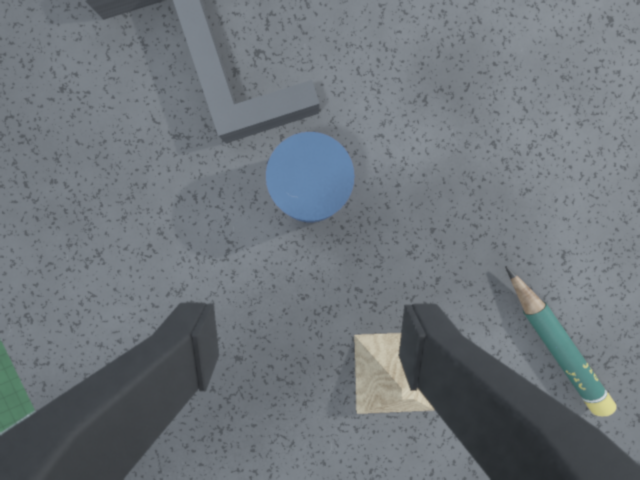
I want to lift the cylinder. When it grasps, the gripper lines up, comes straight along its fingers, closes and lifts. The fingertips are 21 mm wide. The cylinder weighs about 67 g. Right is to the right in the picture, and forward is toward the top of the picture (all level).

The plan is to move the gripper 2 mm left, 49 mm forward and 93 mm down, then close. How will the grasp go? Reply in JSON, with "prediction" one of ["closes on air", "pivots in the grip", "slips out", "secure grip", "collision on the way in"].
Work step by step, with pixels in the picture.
Open fingertips: (254, 205) and (358, 206)
Their height above the table: 21 mm
Way in: clear.
The fingers overlap it by 22 mm from their tips.
Width at the pads: 46 mm
Once gripped, the pads press on it about 15° from head-on.
Weight: about 67 g
Center of mass: (310, 181)
The pads can hold that.
Answer: {"prediction": "secure grip"}
